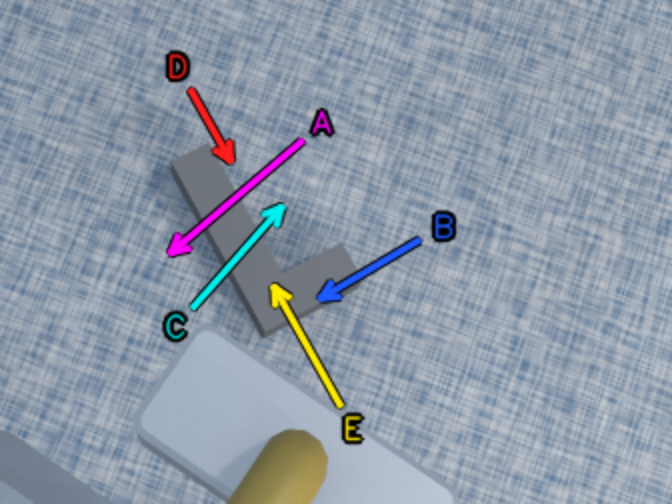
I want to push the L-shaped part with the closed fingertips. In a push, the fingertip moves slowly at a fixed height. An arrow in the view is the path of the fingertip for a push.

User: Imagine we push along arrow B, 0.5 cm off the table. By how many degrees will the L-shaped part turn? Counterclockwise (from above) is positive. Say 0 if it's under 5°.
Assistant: -22
